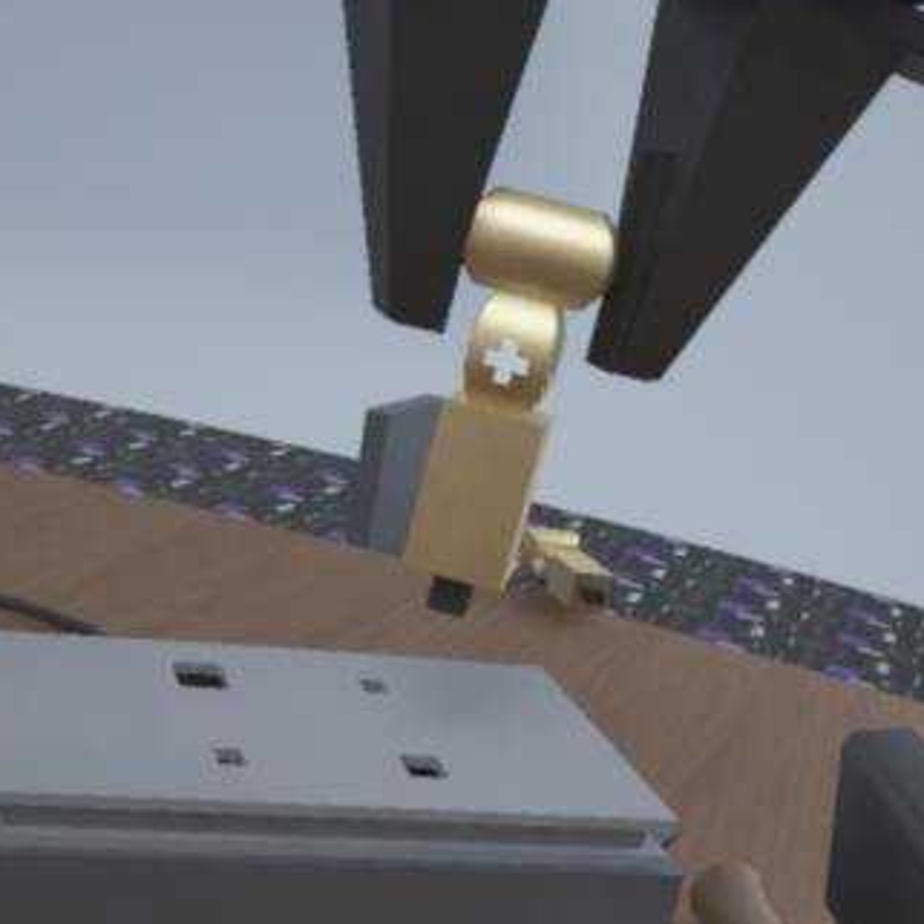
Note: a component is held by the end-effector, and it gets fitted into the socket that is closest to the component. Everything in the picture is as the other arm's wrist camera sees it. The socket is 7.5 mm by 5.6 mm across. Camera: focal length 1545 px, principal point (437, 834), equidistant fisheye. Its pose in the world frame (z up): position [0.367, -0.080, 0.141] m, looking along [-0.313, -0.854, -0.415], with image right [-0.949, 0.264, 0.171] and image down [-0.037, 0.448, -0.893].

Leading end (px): (447, 607)
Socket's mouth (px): (423, 766)
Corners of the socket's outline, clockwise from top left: (397, 754), (435, 756), (450, 778), (410, 776)
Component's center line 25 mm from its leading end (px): (496, 425)
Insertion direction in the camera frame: [-0.17, 0.89, 0.42]
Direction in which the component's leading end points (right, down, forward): [-0.24, 0.89, 0.39]
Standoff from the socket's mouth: 22.2 mm
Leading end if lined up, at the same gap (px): (452, 611)
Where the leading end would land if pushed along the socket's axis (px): (419, 761)

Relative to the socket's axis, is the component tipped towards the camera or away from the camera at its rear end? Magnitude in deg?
1 degree away

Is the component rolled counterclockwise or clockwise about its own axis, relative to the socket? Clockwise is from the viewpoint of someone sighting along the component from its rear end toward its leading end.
Clockwise

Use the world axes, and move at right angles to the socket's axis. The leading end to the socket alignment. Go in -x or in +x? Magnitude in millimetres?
0.1 mm -x

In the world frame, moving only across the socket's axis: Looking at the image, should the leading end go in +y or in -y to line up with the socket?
+y

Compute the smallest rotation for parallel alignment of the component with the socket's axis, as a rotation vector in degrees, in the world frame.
[0, 4, 0]

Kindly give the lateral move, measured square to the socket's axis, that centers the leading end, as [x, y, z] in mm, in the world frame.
[-0.1, 1.7, 0.0]

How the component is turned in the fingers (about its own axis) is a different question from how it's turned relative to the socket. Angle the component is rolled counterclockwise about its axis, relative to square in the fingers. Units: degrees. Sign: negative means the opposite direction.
-25

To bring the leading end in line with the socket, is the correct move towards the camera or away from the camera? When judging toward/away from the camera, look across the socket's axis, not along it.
Towards

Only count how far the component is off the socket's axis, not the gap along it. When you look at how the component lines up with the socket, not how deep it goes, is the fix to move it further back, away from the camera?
No
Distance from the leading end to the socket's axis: 1.7 mm
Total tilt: 4 degrees
